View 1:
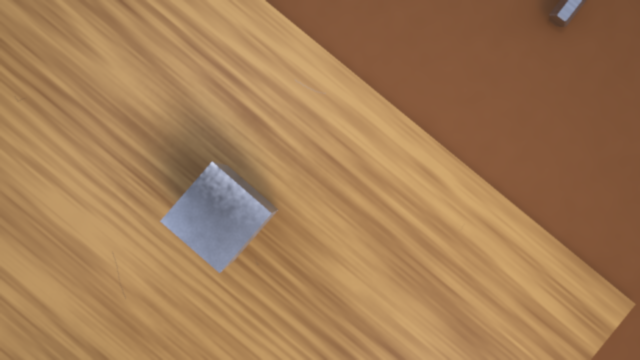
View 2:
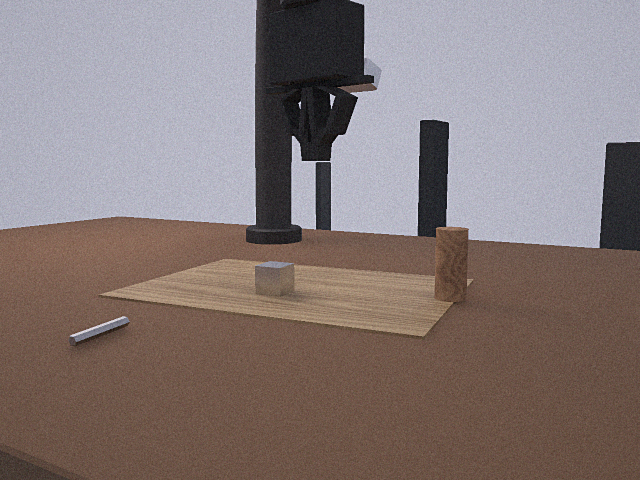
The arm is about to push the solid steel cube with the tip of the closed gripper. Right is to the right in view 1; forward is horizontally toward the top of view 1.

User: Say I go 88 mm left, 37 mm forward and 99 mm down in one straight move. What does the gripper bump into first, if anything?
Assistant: The cylinder
